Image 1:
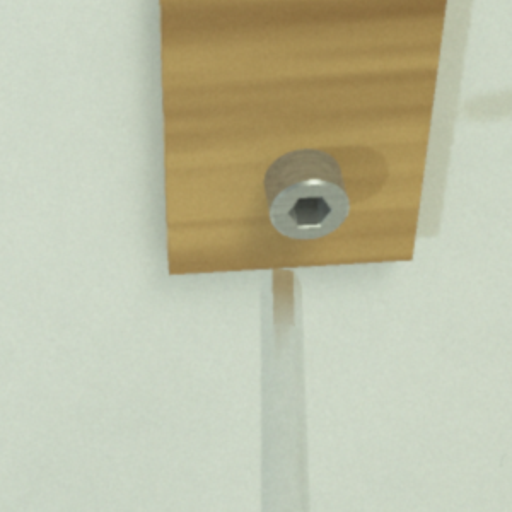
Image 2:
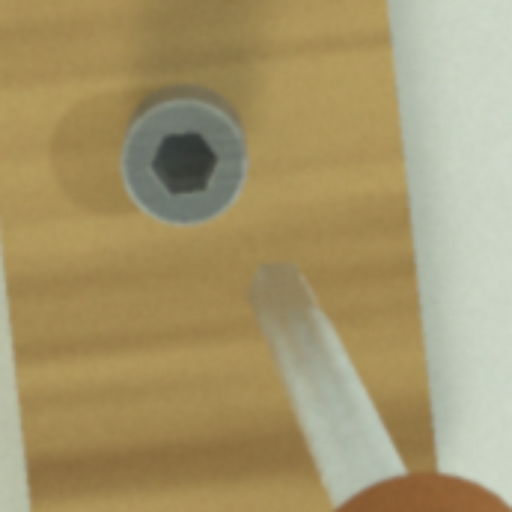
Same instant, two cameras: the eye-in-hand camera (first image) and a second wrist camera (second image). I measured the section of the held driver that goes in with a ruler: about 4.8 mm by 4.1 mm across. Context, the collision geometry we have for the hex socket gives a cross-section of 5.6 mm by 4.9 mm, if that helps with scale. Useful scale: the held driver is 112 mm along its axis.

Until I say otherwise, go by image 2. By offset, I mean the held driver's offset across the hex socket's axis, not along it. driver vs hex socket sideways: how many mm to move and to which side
6.9 mm, left
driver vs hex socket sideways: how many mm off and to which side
6.9 mm, right
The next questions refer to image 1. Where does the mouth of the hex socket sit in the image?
[310, 212]
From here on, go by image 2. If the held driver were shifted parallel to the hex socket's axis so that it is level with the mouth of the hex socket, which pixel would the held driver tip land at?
[269, 226]
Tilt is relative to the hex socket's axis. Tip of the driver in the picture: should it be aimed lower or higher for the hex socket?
lower
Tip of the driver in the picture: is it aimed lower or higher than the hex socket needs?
higher
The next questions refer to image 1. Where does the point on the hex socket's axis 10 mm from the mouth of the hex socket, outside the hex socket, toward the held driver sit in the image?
[321, 265]
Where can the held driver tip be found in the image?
[280, 281]
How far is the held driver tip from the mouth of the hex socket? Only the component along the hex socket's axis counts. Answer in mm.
18.0 mm
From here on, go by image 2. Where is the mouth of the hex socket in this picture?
[184, 163]
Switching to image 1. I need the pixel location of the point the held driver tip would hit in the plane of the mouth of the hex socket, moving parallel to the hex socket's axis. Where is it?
[262, 181]
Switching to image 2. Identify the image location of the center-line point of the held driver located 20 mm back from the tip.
[327, 397]
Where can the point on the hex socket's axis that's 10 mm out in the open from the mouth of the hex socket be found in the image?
[183, 193]
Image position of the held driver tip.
[277, 288]
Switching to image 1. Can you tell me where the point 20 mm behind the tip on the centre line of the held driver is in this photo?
[283, 403]
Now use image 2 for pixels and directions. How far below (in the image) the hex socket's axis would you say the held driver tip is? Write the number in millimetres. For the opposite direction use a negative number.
5.0
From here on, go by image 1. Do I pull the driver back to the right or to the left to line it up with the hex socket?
right
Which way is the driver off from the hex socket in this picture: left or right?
left
